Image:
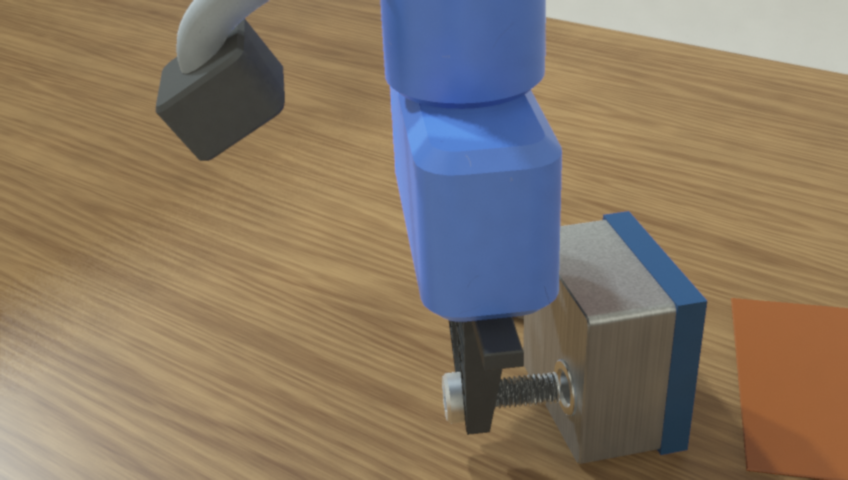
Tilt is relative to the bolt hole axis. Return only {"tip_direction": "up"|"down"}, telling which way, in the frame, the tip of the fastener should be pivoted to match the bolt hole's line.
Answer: {"tip_direction": "up"}

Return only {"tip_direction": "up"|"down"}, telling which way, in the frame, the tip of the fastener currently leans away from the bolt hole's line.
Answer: {"tip_direction": "down"}

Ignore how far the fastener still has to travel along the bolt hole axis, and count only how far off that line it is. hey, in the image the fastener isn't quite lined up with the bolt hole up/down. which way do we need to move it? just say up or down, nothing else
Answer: down

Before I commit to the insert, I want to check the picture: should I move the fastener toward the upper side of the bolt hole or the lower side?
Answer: Move it toward the lower side in the picture.

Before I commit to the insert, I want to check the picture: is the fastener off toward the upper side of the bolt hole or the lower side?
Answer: It's off toward the upper side in the picture.

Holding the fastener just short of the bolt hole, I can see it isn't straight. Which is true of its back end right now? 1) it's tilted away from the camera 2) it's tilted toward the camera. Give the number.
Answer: 1

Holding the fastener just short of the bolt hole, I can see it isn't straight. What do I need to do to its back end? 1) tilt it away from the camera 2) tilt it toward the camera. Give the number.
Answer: 2

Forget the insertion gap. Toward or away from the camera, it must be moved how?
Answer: Away from the camera

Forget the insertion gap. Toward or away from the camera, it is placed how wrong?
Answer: Too much toward the camera
